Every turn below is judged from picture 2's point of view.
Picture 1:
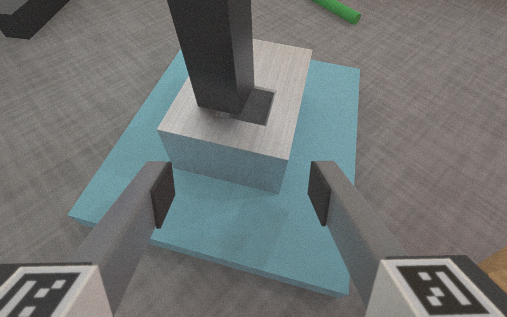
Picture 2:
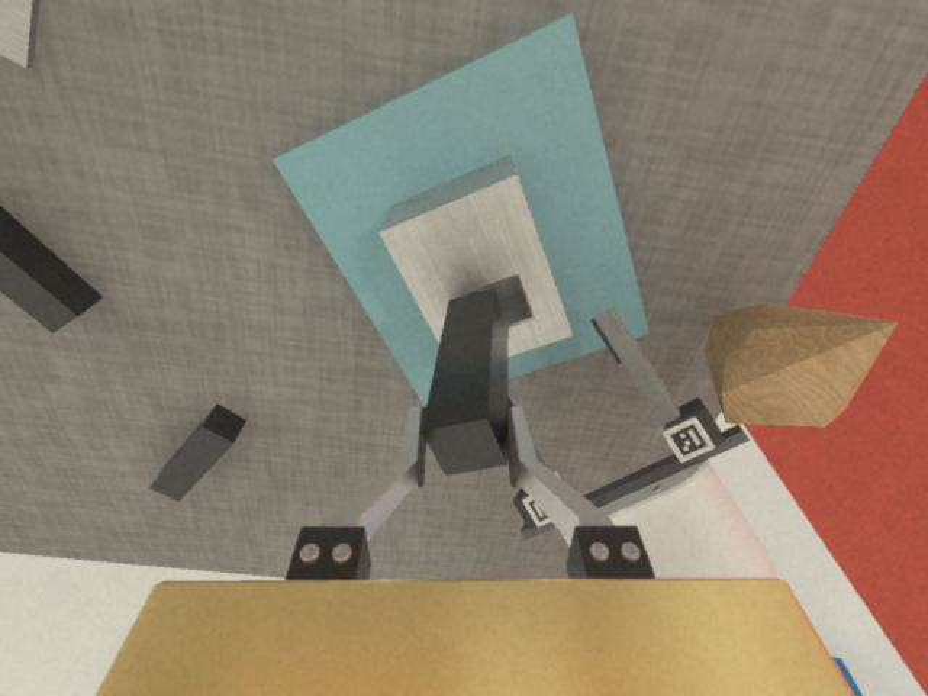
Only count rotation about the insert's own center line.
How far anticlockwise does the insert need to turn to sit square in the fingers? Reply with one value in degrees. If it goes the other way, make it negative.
-20

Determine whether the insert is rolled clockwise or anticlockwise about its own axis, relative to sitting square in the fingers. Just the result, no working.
anticlockwise
